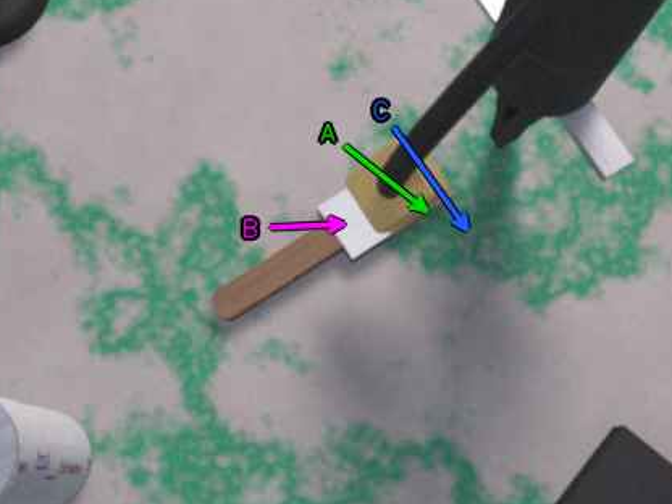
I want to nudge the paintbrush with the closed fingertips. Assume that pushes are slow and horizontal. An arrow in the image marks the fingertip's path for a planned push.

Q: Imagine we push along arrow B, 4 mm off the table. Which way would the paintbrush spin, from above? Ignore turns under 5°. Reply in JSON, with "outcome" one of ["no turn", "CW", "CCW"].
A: {"outcome": "no turn"}
